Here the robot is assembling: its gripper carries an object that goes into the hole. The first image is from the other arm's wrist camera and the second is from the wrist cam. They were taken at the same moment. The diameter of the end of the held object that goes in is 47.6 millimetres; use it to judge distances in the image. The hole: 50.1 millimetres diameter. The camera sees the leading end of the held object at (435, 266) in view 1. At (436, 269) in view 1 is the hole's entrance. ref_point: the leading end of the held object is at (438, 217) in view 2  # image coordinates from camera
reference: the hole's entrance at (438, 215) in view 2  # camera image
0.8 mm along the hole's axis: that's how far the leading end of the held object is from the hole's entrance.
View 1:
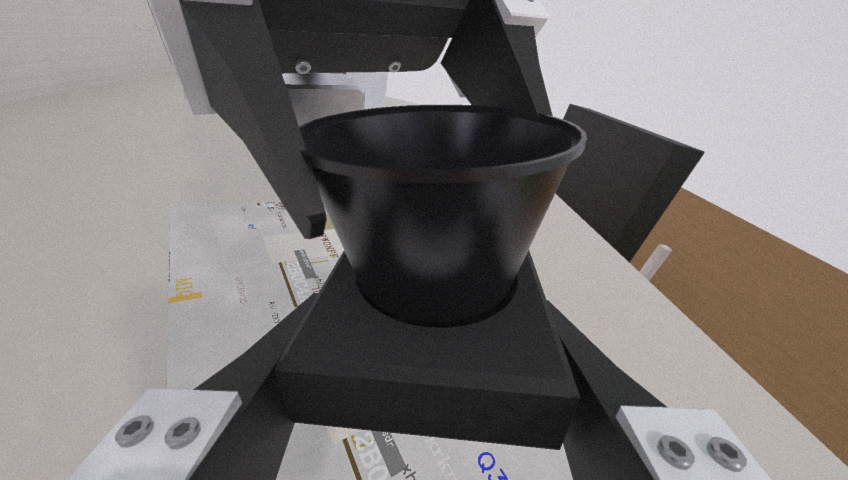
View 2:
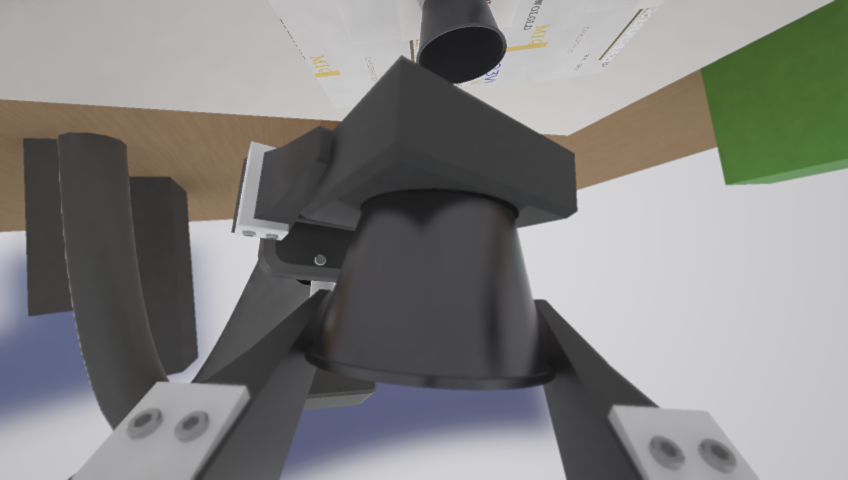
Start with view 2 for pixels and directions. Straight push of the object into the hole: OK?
Yes. It's lined up and straight, so slide it straight in.
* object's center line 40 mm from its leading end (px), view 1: (435, 137)
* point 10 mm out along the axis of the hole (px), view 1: (437, 241)
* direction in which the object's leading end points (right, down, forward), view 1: [0.01, 0.86, 0.50]
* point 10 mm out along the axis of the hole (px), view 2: (437, 246)
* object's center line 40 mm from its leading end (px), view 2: (429, 348)
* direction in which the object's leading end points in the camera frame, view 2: [0.07, -0.97, 0.22]
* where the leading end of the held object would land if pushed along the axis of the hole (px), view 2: (438, 215)
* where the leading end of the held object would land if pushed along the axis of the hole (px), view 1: (435, 268)
